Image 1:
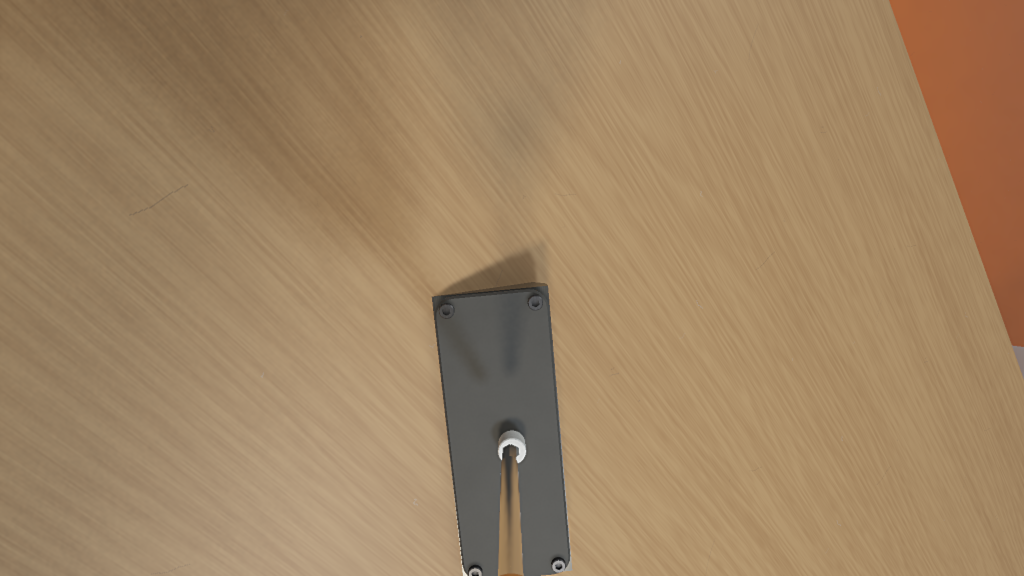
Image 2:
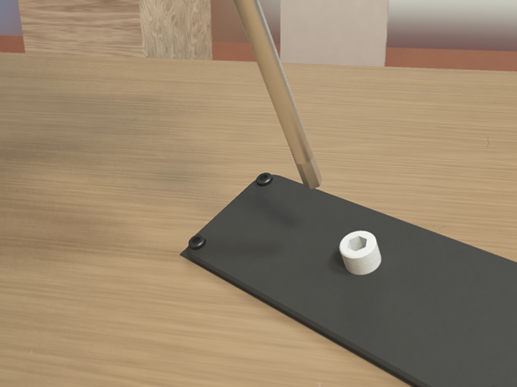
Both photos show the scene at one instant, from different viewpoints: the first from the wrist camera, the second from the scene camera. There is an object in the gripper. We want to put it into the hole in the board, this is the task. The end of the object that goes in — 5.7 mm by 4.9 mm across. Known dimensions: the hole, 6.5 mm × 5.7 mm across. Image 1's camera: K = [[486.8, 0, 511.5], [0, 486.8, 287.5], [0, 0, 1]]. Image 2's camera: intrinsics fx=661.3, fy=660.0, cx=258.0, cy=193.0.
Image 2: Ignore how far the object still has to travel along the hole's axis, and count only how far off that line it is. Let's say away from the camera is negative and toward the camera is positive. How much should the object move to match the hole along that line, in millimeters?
+7.7 mm
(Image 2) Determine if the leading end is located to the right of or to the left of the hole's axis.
Left
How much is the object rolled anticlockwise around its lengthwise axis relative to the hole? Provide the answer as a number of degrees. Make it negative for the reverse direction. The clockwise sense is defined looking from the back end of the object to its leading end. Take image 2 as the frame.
-5.4
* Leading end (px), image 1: [509, 451]
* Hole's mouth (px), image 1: [511, 451]
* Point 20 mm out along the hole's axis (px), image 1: [512, 476]
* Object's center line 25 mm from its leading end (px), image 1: [509, 486]
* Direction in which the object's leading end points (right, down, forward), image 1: [-0.01, -0.10, 0.99]
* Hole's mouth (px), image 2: [357, 243]
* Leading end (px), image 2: [313, 183]
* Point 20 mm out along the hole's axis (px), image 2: [341, 194]
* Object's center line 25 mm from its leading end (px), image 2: [288, 114]
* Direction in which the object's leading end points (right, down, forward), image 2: [0.32, 0.73, 0.60]
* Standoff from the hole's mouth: 20.8 mm
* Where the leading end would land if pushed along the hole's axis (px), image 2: [331, 233]
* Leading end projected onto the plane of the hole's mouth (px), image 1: [509, 428]
